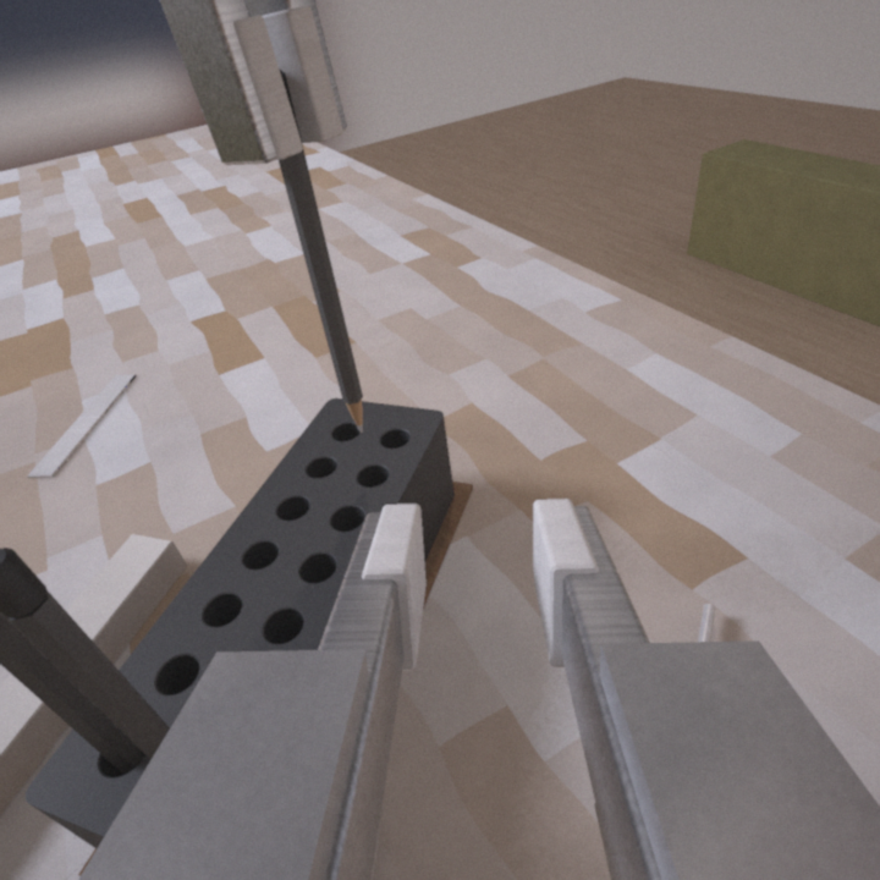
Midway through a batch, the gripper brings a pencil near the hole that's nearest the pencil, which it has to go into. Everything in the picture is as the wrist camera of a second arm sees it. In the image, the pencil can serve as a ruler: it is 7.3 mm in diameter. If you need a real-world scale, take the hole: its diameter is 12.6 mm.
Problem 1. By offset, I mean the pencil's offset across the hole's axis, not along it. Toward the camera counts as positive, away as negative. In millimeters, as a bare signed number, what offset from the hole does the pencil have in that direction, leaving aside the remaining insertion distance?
-1.5
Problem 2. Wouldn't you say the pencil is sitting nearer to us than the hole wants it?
No
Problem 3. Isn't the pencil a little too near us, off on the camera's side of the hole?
No
